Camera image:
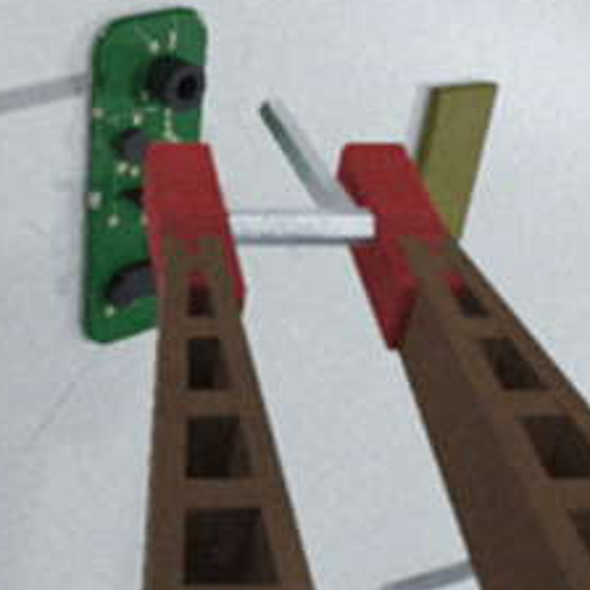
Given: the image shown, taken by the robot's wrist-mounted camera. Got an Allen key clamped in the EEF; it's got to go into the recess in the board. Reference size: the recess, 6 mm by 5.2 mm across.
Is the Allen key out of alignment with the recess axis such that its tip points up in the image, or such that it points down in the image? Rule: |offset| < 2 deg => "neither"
up
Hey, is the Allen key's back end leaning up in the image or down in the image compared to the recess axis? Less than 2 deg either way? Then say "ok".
down
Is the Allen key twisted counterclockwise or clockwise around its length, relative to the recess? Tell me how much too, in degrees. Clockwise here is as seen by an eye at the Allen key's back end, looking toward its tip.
Unclear from this view: somewhere between 27 deg clockwise and 6 deg counterclockwise. A closer look or another angle would help.
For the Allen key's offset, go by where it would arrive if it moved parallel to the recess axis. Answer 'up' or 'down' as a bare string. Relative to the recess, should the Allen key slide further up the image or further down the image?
down
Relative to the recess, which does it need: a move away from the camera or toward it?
away
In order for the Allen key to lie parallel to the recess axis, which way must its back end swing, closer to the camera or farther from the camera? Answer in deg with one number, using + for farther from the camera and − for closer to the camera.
28
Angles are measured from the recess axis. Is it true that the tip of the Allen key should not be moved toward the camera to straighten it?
No
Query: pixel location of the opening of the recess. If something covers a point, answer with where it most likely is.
(187,88)
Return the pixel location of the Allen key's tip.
(271,110)
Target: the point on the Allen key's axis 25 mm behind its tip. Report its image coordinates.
(307,163)
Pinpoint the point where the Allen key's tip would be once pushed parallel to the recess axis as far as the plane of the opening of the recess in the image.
(188,73)
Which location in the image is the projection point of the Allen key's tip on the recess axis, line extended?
(269,126)
